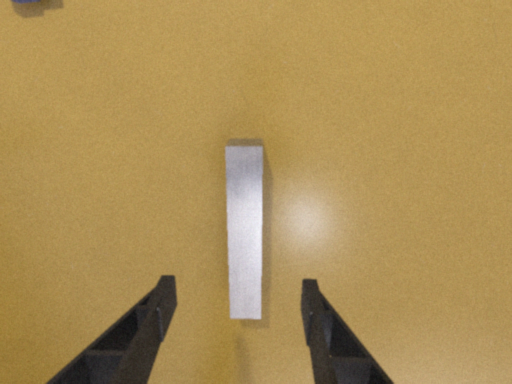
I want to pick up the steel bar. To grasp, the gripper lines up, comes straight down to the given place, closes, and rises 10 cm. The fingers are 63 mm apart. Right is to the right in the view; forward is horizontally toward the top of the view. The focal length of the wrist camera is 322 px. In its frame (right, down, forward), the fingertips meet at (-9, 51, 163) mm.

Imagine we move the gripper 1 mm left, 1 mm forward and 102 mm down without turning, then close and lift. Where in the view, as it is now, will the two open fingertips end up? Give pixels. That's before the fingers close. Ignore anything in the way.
(207, 210) and (286, 212)

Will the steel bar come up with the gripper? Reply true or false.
true

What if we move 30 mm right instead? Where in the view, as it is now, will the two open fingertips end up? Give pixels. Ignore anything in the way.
(236, 291) and (361, 294)

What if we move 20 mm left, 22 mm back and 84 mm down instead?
(181, 247) and (262, 249)

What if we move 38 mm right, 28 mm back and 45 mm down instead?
(254, 284) and (349, 287)
